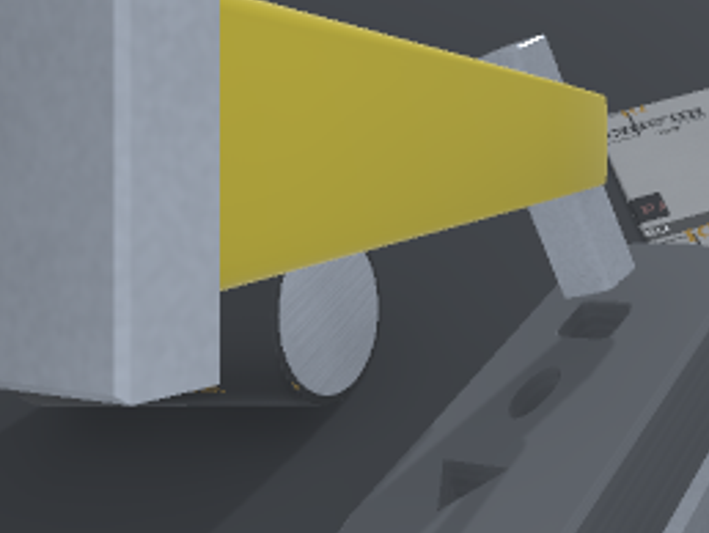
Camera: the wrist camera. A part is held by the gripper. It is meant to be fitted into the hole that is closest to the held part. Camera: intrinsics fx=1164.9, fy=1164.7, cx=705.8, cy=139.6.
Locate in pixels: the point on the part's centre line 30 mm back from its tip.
(524, 92)
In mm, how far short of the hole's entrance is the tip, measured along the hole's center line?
6.0 mm
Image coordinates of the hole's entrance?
(594, 318)
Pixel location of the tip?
(600, 283)
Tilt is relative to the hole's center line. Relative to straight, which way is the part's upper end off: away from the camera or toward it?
Its upper end is off away from the camera.
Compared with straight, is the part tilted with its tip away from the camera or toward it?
It's tilted with its tip toward the camera.
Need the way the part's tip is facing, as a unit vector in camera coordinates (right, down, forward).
[0.34, 0.92, 0.19]
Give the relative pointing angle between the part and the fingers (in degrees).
72 degrees
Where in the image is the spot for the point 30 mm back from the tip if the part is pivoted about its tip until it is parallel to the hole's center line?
(553, 94)
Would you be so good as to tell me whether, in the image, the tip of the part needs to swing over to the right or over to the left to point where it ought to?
It needs to swing 7° over to the left.
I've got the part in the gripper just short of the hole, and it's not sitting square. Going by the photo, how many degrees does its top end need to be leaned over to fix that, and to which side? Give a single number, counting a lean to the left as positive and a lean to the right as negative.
-7°
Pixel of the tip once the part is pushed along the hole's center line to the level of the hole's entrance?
(609, 317)
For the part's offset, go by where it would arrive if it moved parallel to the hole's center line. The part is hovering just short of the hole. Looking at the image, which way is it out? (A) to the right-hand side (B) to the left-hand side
A
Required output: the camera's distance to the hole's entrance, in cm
17.6 cm
